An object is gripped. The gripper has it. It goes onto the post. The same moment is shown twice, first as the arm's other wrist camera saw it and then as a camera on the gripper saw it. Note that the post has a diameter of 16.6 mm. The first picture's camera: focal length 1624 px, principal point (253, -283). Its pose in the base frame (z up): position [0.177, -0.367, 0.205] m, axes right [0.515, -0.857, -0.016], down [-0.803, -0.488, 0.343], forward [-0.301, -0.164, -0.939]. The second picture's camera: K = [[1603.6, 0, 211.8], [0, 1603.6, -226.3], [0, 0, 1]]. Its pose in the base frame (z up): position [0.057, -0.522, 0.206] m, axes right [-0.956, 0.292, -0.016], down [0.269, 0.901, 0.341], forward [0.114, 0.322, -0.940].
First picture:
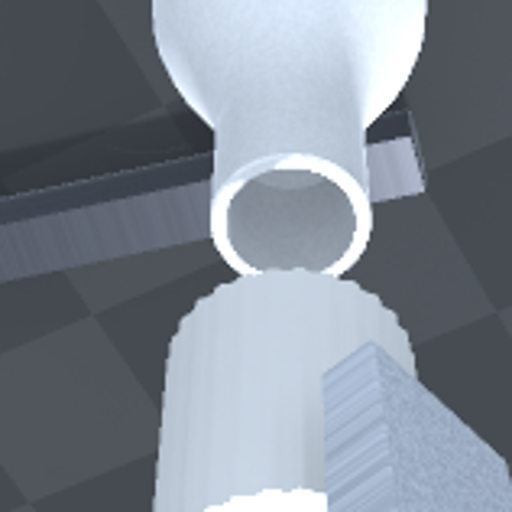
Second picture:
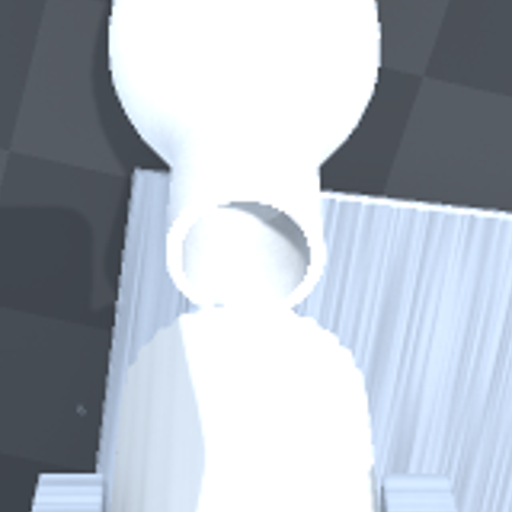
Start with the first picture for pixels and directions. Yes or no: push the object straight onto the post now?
Yes. It's lined up and straight, so push it straight on.
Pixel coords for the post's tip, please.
(290, 223)
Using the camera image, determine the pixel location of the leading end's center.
(290, 370)
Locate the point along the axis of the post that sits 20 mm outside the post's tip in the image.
(291, 363)
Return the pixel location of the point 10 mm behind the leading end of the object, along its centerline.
(291, 455)
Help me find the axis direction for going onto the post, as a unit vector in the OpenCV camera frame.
[0.02, -0.34, 0.94]
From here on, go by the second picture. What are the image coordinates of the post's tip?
(245, 256)
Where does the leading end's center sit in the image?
(244, 403)
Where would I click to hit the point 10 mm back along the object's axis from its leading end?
(244, 486)
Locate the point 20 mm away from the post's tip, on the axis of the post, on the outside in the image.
(245, 391)
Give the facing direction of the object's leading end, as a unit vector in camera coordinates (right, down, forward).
[0.02, -0.34, 0.94]
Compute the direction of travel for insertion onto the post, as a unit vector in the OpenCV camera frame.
[0.02, -0.34, 0.94]
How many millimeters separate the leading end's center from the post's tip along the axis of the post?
21.3 mm
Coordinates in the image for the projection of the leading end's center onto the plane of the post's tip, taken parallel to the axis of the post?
(243, 258)
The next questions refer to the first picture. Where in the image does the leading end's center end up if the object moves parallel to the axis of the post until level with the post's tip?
(289, 221)
